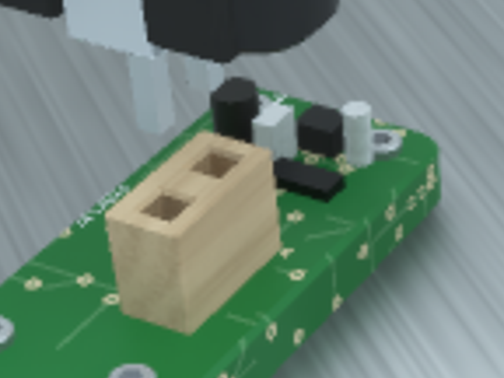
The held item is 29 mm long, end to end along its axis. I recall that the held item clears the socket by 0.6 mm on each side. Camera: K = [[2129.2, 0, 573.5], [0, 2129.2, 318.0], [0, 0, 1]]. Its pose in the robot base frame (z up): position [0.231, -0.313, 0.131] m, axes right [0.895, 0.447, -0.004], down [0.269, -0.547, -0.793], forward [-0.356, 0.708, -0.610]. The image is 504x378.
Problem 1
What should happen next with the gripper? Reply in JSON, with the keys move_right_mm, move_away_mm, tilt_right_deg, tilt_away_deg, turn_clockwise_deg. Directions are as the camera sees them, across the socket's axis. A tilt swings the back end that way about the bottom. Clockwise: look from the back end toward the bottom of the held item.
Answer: {"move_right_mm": -0.3, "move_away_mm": -0.2, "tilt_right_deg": 0, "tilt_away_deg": 0, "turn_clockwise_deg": 0}

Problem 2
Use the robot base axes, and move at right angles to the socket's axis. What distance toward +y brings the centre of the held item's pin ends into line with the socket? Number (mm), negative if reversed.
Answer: 0

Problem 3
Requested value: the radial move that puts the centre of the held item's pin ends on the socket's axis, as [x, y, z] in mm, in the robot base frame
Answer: [-0.1, -0.3, 0.0]

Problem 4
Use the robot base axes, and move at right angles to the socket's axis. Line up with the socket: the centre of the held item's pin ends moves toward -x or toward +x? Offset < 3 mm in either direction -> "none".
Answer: none

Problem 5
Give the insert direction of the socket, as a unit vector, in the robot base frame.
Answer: [0.00, 0.00, -1.00]

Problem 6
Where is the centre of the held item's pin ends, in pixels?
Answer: (182, 104)

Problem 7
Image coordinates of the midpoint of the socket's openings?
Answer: (189, 182)

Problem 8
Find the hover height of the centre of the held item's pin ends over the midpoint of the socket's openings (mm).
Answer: 8 mm

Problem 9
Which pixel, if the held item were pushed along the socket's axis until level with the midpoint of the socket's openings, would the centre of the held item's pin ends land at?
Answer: (192, 181)
